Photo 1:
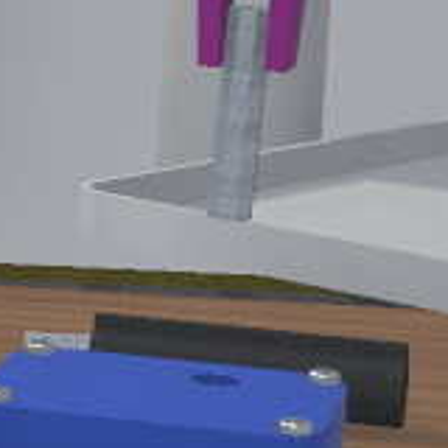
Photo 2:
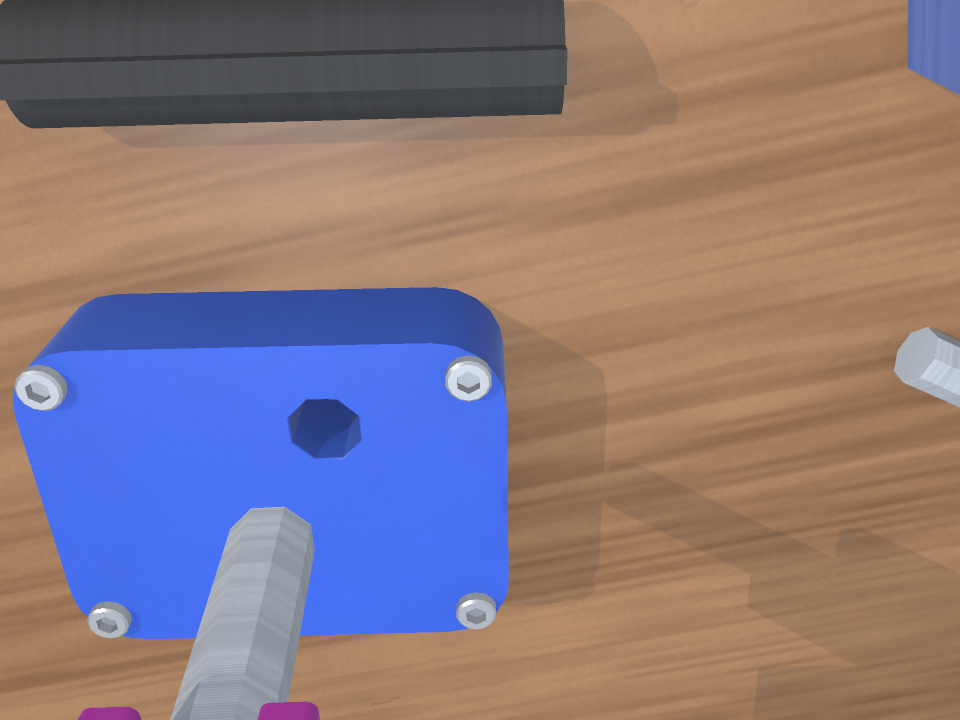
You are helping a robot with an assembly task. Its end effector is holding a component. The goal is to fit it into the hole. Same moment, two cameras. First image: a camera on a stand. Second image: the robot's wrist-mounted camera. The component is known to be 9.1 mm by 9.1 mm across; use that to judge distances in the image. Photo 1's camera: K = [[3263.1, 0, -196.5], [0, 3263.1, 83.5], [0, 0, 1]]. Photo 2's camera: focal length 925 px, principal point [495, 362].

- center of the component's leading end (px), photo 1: [228, 217]
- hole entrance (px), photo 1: [216, 379]
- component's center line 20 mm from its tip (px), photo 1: [238, 124]
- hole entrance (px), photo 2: [325, 429]
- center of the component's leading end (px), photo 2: [272, 539]
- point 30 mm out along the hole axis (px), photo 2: [289, 565]
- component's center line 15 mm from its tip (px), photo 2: [249, 633]
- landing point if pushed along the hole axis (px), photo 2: [317, 389]
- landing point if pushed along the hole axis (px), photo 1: [219, 371]

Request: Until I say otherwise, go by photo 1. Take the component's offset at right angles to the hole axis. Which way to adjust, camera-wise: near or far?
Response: Near.

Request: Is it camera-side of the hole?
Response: No.

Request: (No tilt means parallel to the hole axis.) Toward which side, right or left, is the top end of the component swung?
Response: right

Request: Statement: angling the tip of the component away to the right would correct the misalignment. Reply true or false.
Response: true

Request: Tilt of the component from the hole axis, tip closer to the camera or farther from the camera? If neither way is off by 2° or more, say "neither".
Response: neither

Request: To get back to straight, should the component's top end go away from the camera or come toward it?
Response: Toward
